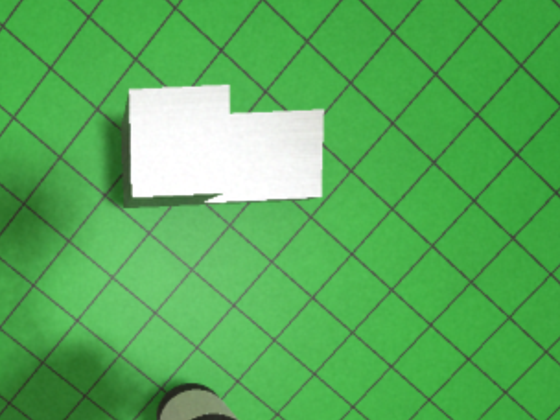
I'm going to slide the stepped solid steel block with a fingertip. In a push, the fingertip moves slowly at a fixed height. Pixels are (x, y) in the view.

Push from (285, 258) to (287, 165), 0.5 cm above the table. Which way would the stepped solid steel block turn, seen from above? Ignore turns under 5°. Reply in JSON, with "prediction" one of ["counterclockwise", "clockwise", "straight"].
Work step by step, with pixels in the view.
In the view, it goes mostly up.
The center of mass is at (195, 156). Projected to the push's height, it's at (187, 163).
The push's line passes right of the center of mass.
Pushing up, right of the center of mass, turns it counterclockwise.
Answer: {"prediction": "counterclockwise"}
